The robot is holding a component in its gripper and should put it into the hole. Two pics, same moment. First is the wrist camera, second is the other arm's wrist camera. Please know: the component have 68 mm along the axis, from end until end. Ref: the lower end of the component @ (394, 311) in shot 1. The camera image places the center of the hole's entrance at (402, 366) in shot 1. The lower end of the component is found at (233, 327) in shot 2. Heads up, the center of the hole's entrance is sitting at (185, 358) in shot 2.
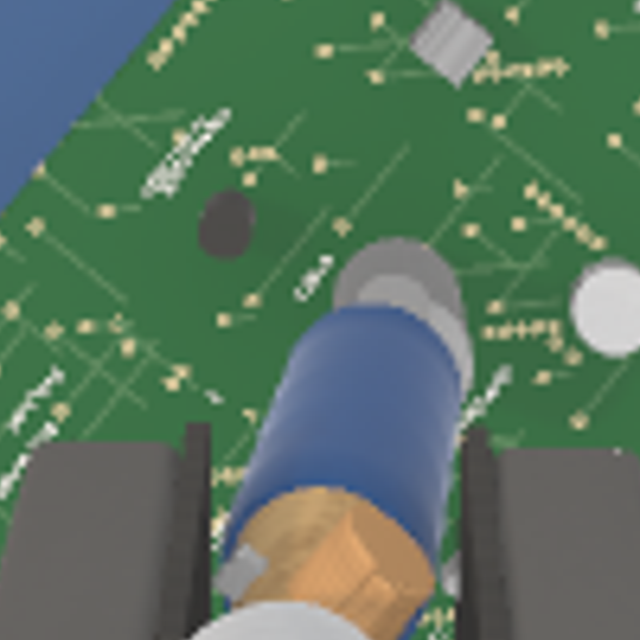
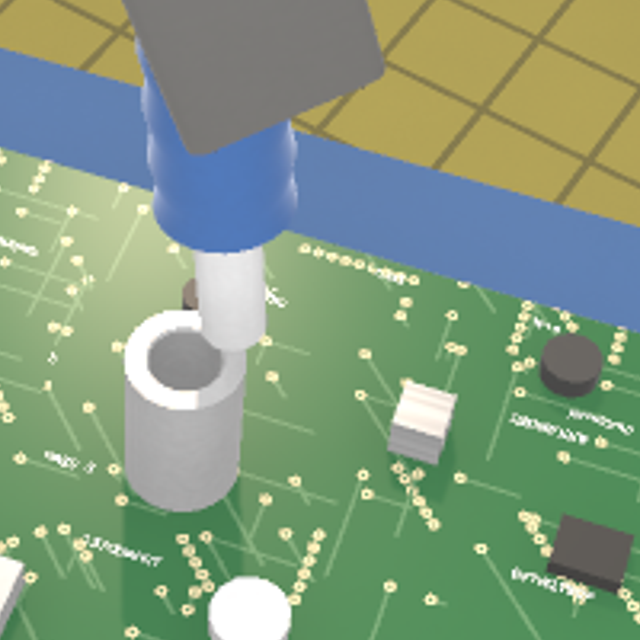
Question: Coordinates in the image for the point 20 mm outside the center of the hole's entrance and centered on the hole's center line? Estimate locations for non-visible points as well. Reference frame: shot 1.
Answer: (410, 474)
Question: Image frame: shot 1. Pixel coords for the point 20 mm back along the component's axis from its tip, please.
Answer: (363, 427)
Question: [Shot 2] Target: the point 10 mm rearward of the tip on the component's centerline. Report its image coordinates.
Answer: (227, 242)
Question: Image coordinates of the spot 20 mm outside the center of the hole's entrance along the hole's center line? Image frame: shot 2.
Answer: (190, 202)
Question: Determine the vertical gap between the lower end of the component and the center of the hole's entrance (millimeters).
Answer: 1.7
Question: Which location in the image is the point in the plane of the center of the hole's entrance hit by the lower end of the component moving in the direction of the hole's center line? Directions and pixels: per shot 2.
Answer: (232, 339)
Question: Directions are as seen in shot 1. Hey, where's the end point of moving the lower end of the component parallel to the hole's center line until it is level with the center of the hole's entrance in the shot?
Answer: (393, 304)
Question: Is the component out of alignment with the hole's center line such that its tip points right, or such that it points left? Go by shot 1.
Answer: Right
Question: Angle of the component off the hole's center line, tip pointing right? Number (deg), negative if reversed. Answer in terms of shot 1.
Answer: 7
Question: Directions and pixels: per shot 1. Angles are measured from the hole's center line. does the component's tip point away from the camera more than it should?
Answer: no
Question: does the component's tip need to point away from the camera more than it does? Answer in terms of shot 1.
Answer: yes
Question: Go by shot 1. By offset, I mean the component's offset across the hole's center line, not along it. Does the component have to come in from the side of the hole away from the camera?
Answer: No
